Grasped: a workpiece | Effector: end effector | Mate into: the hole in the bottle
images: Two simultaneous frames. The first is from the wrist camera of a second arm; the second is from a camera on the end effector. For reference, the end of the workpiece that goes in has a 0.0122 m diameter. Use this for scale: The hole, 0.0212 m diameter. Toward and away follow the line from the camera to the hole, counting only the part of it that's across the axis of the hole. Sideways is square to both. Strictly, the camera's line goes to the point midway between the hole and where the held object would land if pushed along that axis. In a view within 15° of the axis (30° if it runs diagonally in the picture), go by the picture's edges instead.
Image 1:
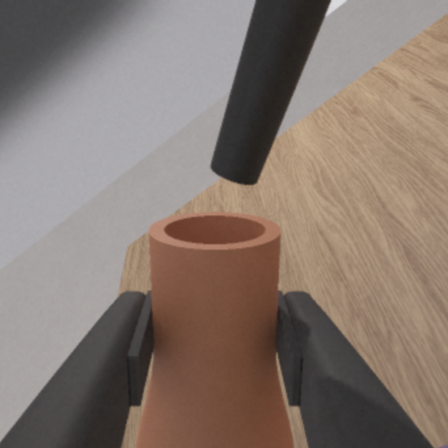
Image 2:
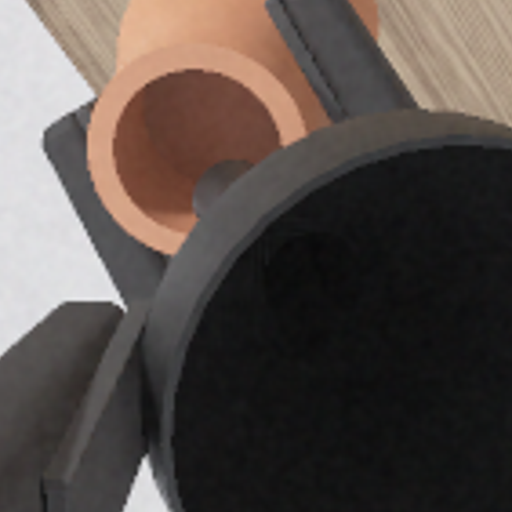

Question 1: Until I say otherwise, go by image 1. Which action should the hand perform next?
Swing the workpiece's rear end 17° left and 9° away from the camera, pivoting on its tip. Move the workpiece 3.8 mm left and 4.8 mm away from the camera. Then slide it straight in.

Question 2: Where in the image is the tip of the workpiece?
(234, 173)

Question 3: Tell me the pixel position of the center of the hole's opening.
(214, 228)

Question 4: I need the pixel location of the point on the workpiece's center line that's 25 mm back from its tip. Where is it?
(280, 38)

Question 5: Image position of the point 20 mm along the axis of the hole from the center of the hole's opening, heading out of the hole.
(214, 128)

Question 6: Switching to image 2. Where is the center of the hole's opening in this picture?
(198, 153)

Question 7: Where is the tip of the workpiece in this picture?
(233, 199)

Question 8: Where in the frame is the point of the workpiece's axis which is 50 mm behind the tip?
(361, 330)

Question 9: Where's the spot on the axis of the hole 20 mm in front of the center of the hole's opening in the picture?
(175, 196)

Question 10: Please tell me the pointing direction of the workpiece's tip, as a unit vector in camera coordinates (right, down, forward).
[-0.34, -0.32, 0.88]

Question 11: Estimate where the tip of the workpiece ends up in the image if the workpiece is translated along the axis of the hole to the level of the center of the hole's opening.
(244, 173)

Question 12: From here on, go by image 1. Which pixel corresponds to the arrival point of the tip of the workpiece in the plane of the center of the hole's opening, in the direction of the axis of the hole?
(233, 235)

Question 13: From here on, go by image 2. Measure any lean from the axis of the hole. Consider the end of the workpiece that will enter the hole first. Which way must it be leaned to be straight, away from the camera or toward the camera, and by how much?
Toward the camera, 9°

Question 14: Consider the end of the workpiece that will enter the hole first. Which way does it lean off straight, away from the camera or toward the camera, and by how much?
Away from the camera, 9°
